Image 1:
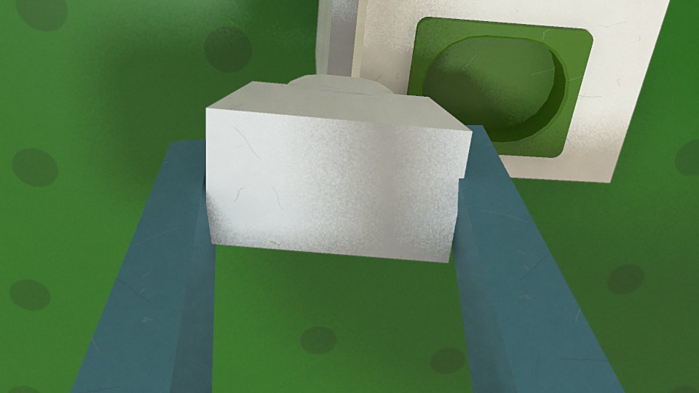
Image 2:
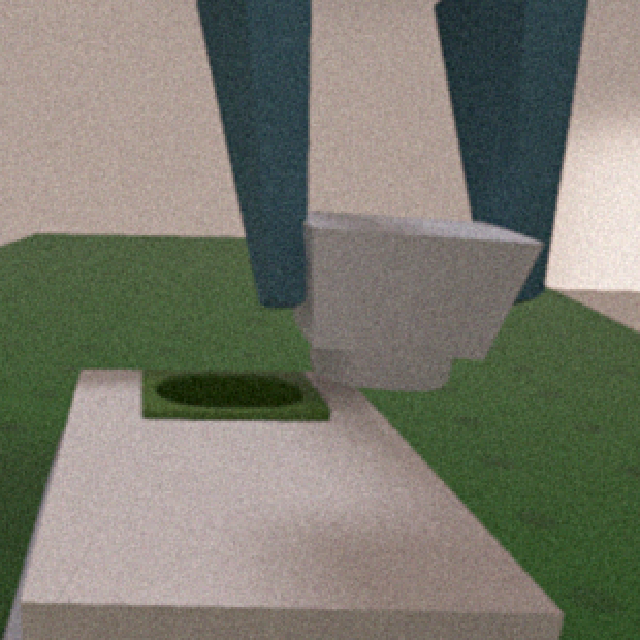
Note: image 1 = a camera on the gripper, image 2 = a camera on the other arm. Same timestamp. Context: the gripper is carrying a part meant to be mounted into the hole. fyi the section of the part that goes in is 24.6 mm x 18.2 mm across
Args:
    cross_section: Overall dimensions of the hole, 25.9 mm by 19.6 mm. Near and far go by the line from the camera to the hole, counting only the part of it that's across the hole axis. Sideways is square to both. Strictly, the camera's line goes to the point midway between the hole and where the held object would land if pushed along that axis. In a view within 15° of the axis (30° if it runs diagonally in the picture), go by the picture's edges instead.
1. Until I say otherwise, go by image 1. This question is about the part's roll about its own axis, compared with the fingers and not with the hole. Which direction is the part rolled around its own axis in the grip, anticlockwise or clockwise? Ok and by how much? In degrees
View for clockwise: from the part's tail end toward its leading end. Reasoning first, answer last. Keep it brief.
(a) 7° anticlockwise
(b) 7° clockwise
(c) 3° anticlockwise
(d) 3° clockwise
Across its leading end, its midline runs from (272, 117) to (401, 129)
Square in the fingers, that would run from (273, 125) to (402, 121)
So it's rolled about 7° clockwise
So: b
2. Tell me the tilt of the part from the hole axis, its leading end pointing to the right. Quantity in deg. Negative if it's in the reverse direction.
+2
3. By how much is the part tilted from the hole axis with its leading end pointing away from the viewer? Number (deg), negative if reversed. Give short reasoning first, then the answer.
If it were straight, the part would be seen about 25° from end-on
It's seen about 21° from end-on
Its tail end leans 25 - 21 = 4° toward the viewer, so its leading end points away from the viewer
So: +4
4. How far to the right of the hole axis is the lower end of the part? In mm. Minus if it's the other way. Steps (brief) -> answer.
Leading end at (337, 123), hole at (494, 93)
Gap along the axis ≈ 1.2 mm
Pushed straight in, it lands at (337, 120)
Its miss has a component of 157.5 px to the left
Scale that way ≈ 5.65 px/mm
Offset = 157.5 / 5.65 = 27.9 mm
So: -27.9
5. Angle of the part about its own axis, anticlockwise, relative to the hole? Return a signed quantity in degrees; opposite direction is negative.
0
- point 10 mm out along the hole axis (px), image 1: (509, 115)
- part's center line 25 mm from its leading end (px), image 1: (334, 184)
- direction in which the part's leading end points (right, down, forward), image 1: [0.00, -0.45, 0.89]
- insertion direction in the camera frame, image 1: [-0.06, -0.51, 0.86]
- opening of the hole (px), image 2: (229, 389)
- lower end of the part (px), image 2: (376, 372)
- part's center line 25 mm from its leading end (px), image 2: (404, 235)
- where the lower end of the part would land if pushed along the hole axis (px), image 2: (375, 379)
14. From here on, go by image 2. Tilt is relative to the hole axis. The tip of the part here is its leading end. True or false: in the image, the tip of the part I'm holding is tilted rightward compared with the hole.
False
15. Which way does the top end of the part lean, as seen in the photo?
Right
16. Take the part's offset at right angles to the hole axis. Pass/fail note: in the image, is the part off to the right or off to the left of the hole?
Off to the right
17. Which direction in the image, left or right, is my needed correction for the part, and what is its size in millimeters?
Left, 25.3 mm
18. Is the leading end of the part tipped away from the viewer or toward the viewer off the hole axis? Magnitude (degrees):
away, 3°
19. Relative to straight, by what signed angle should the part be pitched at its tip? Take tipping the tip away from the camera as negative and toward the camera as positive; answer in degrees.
+3°
